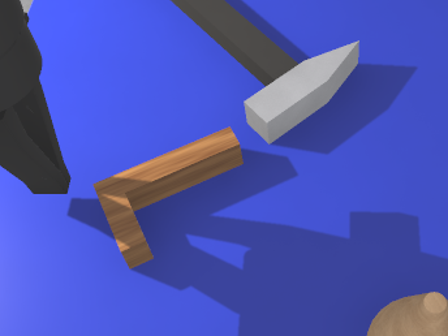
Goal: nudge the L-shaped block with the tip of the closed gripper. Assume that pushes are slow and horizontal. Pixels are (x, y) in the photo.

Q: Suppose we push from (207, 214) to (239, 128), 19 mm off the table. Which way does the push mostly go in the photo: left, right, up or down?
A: up

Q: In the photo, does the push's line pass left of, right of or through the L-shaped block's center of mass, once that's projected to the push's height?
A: Right of it

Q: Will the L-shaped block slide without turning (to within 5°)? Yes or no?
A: No
